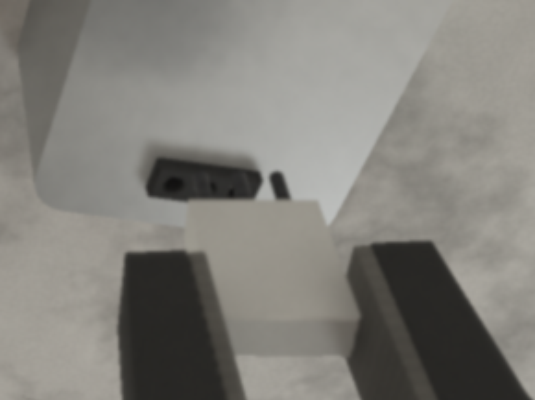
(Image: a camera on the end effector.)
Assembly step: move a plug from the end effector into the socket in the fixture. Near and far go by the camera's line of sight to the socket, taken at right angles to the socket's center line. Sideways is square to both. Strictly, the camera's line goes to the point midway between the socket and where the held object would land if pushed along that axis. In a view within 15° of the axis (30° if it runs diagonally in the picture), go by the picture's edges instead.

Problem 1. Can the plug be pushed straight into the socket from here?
No. Swing the plug's rear end 7.0° away from the camera, pivoting on its tip. Turn it 12.7° clockwise, as seen from its rear end. Move the plug 4.8 mm left and 12.4 mm away from the camera. Then slide it straight in.
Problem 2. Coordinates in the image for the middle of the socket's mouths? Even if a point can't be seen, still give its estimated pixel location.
(205, 190)
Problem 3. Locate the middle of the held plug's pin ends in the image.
(238, 177)
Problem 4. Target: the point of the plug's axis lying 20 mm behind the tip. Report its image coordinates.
(263, 267)
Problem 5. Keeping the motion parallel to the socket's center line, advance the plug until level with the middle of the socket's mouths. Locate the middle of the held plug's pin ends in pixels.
(218, 119)
